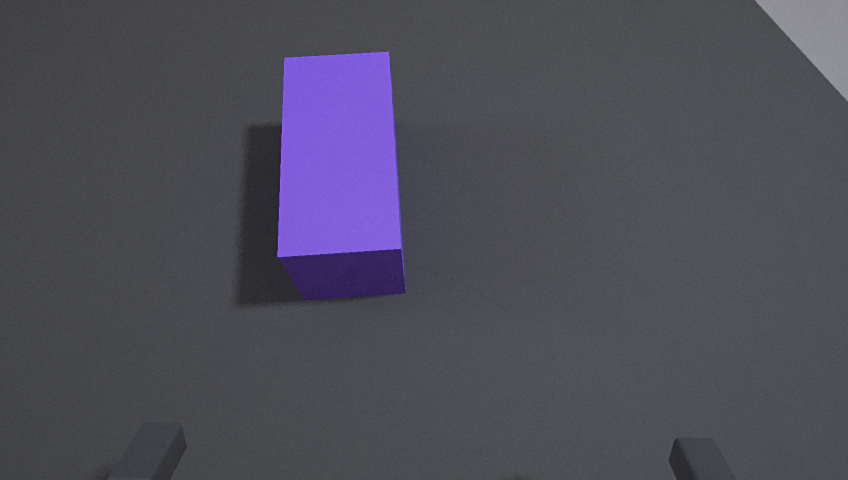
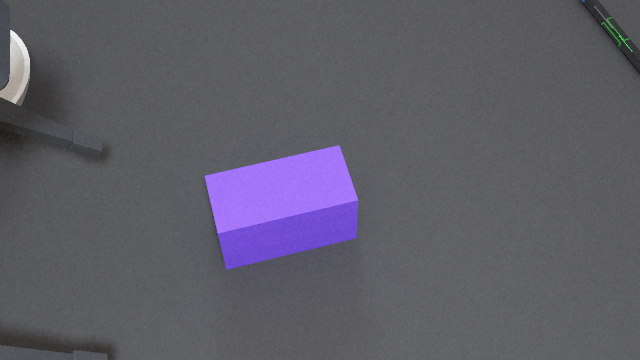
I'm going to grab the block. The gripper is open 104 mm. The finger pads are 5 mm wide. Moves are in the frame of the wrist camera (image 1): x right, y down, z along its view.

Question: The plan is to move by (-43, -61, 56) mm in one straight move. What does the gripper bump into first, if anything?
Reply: Nothing
